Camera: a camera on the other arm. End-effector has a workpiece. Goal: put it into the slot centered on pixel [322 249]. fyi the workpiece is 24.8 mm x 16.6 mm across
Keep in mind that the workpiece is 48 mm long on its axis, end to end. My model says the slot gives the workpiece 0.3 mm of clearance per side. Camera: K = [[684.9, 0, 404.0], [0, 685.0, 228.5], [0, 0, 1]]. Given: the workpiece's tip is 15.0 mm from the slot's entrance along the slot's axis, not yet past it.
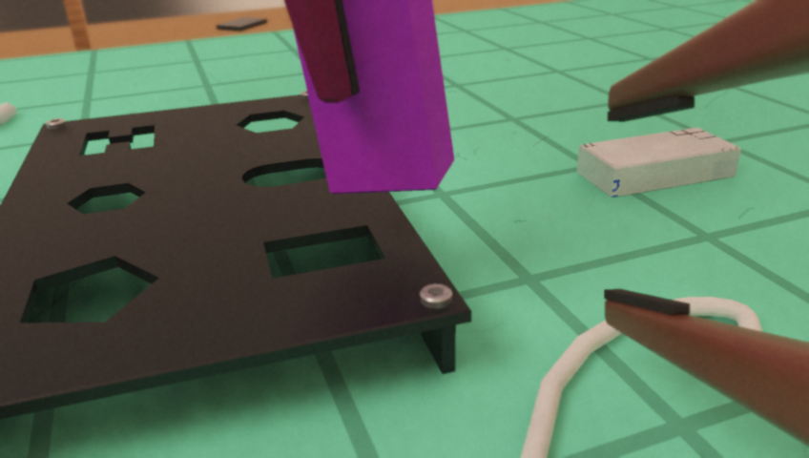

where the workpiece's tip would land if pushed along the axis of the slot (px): (396, 236)
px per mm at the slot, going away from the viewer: 2.1
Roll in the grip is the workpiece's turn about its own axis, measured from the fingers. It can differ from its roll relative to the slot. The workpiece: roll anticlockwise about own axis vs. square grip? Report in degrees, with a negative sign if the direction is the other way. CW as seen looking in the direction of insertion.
13.1
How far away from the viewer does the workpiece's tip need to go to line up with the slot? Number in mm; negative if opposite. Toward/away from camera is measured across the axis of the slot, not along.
-4
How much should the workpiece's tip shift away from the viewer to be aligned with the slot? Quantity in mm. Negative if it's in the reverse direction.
-4
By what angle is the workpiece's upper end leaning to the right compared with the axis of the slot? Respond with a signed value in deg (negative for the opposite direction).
-7.3
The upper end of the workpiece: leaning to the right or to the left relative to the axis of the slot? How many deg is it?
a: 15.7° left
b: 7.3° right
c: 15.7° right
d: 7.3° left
d
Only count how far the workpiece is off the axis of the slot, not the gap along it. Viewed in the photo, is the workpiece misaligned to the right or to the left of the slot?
Right
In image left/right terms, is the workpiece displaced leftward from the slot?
No
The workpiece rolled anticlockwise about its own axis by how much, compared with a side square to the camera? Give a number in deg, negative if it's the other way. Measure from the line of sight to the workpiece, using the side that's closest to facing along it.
-21.2
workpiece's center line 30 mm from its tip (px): (369, 45)
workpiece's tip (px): (394, 178)
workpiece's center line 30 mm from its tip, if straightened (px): (388, 45)
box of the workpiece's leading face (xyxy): [334, 163, 451, 194]
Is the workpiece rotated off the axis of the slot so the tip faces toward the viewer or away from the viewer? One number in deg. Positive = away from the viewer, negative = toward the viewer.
-3.4
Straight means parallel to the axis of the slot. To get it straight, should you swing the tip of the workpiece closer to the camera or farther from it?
farther
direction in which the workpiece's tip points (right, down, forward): [0.16, 0.89, 0.42]
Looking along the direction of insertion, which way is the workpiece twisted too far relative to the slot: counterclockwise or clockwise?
clockwise
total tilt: 8.0°
